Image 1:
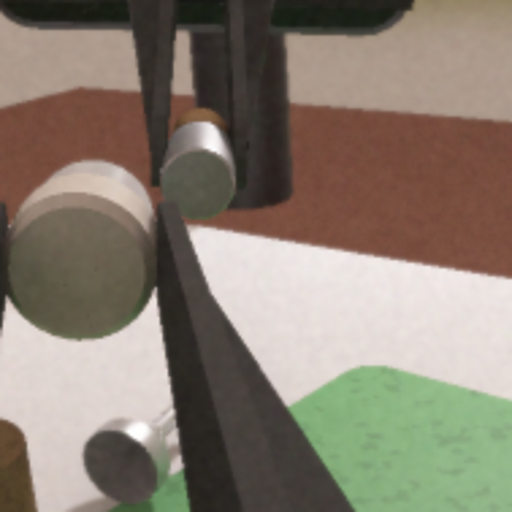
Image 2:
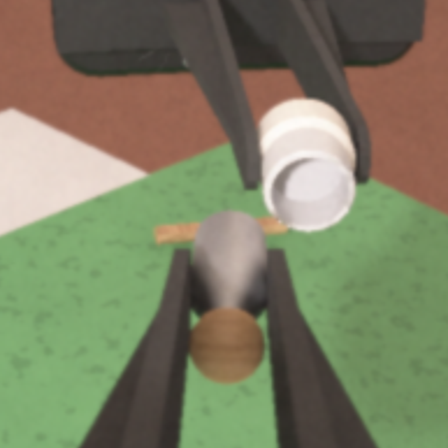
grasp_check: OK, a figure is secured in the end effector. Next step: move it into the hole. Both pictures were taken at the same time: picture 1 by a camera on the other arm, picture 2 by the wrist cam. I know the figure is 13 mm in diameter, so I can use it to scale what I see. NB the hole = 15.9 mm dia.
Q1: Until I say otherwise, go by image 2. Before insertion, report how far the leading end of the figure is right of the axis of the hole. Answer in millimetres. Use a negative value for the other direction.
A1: -15.8
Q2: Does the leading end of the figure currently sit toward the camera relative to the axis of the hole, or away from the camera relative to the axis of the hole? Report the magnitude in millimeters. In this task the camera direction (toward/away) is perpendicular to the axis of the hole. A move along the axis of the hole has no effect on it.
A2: toward, 1.9 mm
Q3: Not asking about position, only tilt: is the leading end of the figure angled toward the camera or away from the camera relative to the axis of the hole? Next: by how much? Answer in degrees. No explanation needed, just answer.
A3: away, 2°
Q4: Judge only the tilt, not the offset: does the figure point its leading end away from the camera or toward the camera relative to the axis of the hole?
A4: away
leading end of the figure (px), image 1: x=197, y=185
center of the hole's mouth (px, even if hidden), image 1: x=94, y=217
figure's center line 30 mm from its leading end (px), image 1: x=200, y=139
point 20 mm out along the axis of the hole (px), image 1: x=105, y=182
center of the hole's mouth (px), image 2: x=310, y=192
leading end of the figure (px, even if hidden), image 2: x=230, y=240
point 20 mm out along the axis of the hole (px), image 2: x=318, y=246
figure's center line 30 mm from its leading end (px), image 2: x=227, y=340
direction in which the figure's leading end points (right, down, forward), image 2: [0.03, -0.47, 0.88]
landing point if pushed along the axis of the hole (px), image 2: x=230, y=191
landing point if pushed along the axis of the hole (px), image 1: x=197, y=218
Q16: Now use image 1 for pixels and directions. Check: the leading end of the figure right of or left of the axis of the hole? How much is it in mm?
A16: right, 15.7 mm
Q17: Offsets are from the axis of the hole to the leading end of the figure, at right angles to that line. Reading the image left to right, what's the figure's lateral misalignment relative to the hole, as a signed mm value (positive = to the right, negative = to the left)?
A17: +15.7 mm
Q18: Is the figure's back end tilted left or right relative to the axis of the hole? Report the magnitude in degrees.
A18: right, 1°
